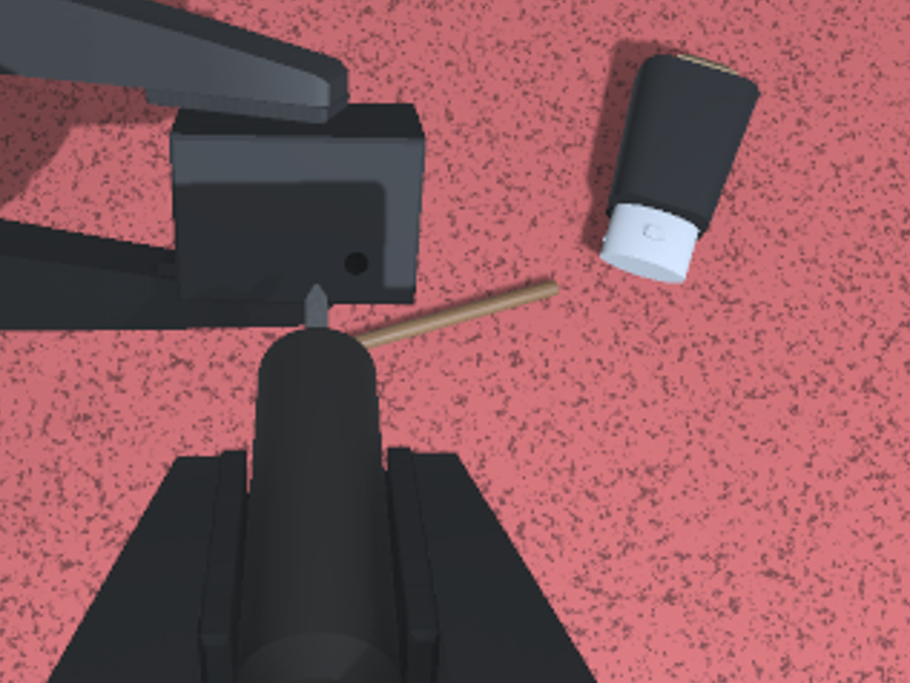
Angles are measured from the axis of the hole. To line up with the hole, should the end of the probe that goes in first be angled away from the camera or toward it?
away
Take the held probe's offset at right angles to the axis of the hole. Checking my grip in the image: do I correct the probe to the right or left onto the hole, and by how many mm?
Right, 4.5 mm
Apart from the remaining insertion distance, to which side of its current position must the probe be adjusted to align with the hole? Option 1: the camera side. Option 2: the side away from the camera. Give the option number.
2
